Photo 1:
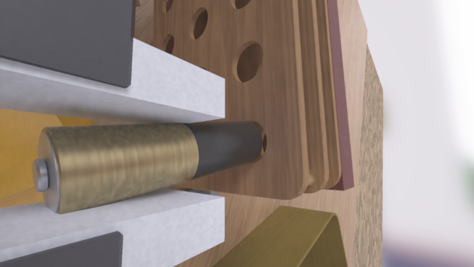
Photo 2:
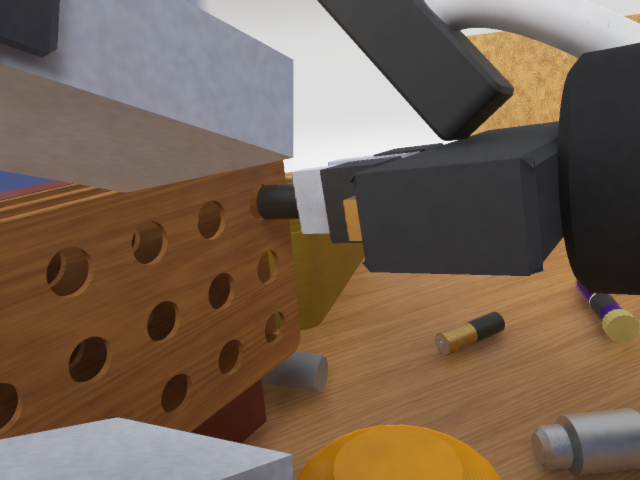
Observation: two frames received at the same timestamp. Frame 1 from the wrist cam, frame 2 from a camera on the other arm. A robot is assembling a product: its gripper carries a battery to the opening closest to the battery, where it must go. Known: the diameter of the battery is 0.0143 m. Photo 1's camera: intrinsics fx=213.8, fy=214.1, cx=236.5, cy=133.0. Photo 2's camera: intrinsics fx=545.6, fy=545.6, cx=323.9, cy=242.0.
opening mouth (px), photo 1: (249,142)
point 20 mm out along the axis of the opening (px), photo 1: (201,139)
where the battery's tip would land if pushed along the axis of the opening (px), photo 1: (249,142)
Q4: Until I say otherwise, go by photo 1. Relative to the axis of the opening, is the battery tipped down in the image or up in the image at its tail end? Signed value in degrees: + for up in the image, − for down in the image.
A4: -7.8
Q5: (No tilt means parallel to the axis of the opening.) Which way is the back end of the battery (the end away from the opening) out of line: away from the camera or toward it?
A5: Toward it
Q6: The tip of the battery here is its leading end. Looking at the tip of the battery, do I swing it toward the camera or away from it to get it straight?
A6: Toward
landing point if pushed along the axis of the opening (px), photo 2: (261,202)
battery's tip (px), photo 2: (265,202)
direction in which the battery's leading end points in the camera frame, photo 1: [0.63, -0.07, 0.77]
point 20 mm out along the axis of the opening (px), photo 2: (300,205)
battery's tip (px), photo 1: (245,141)
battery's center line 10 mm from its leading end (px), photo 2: (286,201)
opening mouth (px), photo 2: (261,202)
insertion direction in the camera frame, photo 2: [-0.83, -0.11, 0.54]
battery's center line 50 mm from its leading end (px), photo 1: (46,174)
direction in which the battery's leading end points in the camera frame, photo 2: [-0.90, 0.00, 0.44]
